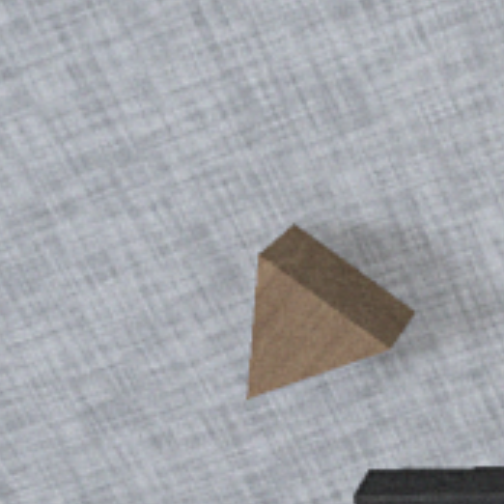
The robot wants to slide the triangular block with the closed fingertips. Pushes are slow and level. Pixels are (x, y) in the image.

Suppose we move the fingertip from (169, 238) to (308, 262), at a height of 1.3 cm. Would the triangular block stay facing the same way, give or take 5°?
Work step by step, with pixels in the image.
In the image, it goes mostly right.
The center of mass is at (315, 316). Projected to the push's height, it's at (309, 323).
The push's line passes above the center of mass.
Pushing right, above the center of mass, turns it clockwise.
Answer: No
